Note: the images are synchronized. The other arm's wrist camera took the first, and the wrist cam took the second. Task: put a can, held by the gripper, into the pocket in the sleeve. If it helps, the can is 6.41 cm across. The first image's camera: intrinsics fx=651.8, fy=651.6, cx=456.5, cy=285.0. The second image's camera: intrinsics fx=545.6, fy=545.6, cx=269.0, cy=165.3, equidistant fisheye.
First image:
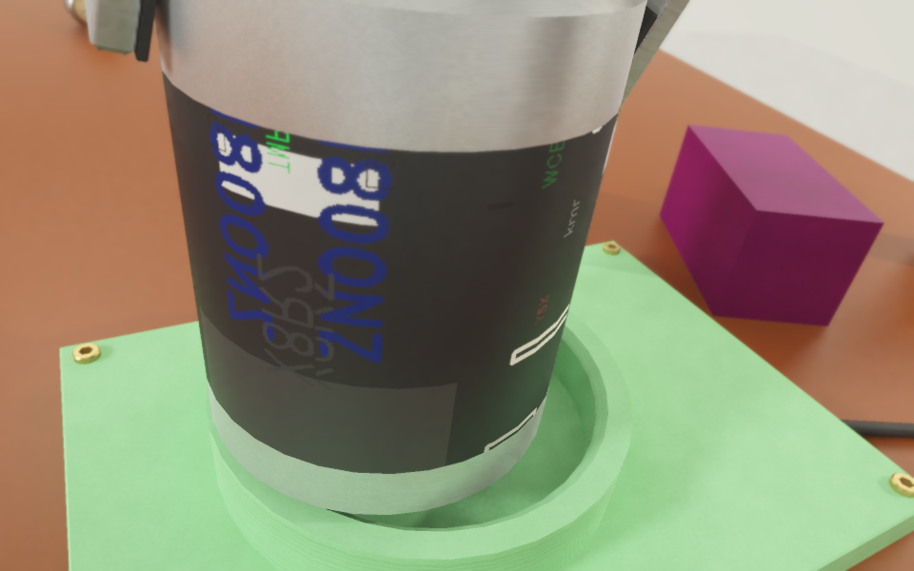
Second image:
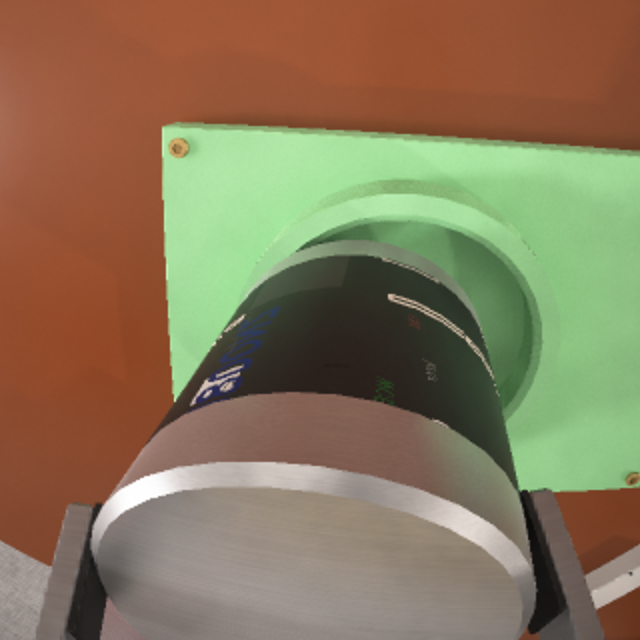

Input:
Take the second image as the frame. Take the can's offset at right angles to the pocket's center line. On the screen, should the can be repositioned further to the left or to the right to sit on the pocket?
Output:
It should be repositioned further to the right.
